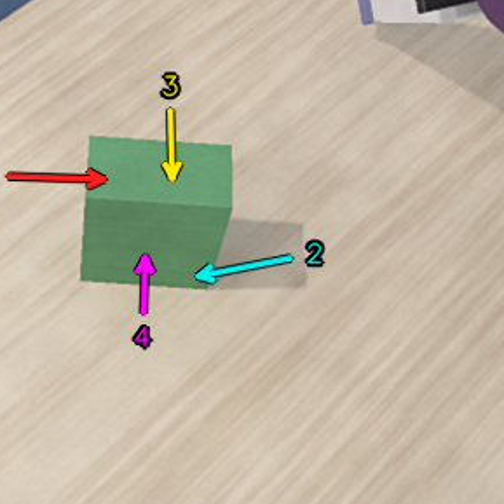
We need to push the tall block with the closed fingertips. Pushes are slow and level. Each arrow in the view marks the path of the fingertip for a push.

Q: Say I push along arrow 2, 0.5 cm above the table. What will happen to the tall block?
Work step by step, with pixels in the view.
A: The push goes from (290, 258) to (198, 276).
In the view, it goes mostly left.
The center of mass is at (151, 216). Projected to the push's height, it's at (145, 251).
The push's line passes below the center of mass.
Pushing left, below the center of mass, turns it clockwise.
Answer: It slides, and turns clockwise by about 10° (seen from above).
